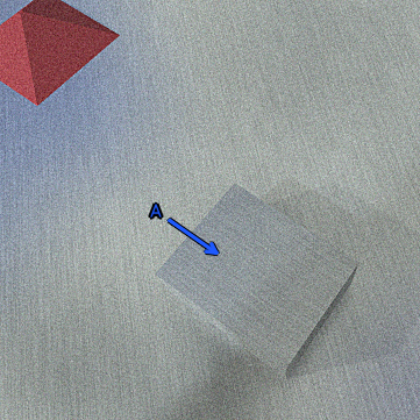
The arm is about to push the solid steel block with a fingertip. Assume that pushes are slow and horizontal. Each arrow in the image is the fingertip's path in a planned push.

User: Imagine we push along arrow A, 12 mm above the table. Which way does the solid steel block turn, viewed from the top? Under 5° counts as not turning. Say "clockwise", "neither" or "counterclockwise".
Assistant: neither
